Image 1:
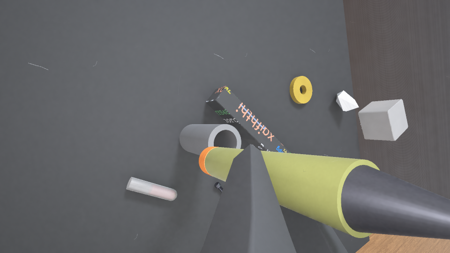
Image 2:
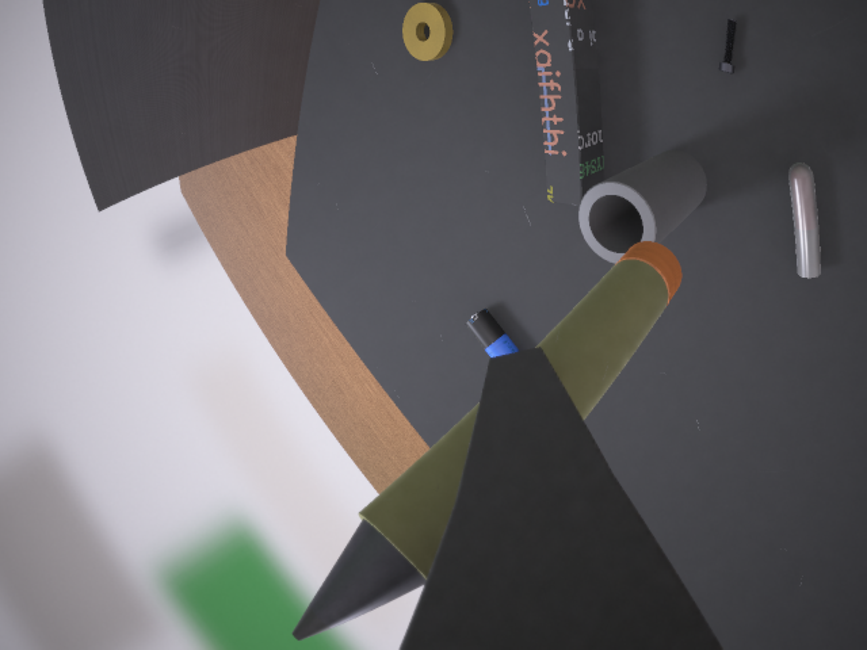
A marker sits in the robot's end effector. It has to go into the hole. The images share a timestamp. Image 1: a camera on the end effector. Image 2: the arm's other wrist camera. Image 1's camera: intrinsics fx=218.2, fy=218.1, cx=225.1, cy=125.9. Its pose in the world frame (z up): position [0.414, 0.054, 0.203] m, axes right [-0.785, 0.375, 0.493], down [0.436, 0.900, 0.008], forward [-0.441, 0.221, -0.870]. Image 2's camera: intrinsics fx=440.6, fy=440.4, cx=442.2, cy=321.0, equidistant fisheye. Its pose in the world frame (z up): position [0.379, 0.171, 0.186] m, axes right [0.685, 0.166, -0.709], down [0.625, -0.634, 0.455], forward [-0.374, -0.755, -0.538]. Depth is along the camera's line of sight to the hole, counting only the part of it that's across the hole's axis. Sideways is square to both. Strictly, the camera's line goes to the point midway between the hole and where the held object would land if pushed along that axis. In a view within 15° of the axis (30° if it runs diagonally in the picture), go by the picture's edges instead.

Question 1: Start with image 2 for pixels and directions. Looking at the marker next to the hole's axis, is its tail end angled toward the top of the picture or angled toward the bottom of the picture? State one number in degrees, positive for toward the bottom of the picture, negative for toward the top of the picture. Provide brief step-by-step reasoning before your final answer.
Leading end at [654, 268]
50 mm back along its center line: [566, 374]
If it were straight, that would be at [565, 355]
The difference has a component of 16.8 px toward the bottom of the picture
At about 4.57 px/mm, that's 16.8 / 4.57 = 3.7 mm
Its tail end leans asin(3.7 / 50) = 4° that way, so its leading end points toward the top of the picture
=> 4
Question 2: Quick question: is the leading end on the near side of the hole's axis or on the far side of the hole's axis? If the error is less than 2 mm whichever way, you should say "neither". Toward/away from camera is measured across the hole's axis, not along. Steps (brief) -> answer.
Image 2: leading end at [654, 268], hole at [615, 224]
Image 1: leading end at [211, 160], hole at [225, 143]
Let g be the gap along the axis, d the offset away from image 2's camera, and s the offset downward in image 2
s ≈ 17.9 mm
In image 2 it looks -2.4 mm out along the axis: 0.53 g + 0.84 d - 0.1 s = -2.4
In image 1 it looks -7.5 mm out along the axis: 0.5 g - 0.28 d - 0.82 s = -7.5
Solving: g = 10.3 mm, d = -7.2 mm
=> Near side
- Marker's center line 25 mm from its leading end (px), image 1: [227, 164]
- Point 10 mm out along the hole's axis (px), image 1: [232, 144]
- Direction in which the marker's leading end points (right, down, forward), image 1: [-0.42, 0.05, 0.91]
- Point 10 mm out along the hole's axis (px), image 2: [601, 234]
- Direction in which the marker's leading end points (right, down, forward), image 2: [0.69, -0.54, 0.48]
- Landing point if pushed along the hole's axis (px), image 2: [665, 256]
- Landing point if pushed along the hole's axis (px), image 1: [205, 158]
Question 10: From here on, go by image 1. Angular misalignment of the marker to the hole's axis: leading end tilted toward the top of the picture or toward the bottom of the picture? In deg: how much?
2° down
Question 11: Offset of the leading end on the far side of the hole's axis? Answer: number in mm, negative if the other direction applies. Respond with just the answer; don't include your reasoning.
-13.5
